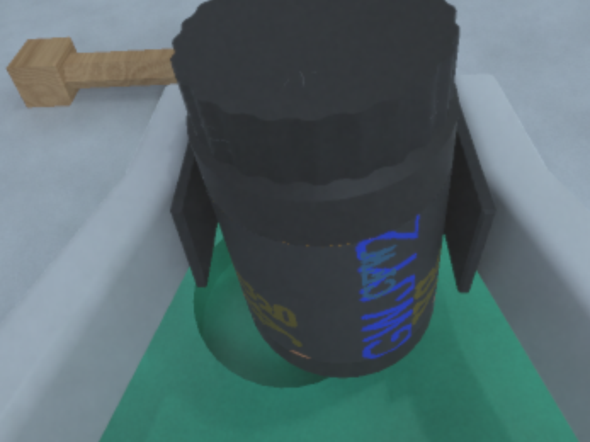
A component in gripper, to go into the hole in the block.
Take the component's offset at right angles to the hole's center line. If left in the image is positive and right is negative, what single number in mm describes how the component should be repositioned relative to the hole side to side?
+13.4 mm

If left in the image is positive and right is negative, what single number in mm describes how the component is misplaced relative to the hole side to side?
-13.4 mm

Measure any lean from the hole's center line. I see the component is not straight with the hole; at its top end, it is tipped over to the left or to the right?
It is tipped to the left.

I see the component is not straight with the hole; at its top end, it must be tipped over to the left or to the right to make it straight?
It must be tipped to the right.

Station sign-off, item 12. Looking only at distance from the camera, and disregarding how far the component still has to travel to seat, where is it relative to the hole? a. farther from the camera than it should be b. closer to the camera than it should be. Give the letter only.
b
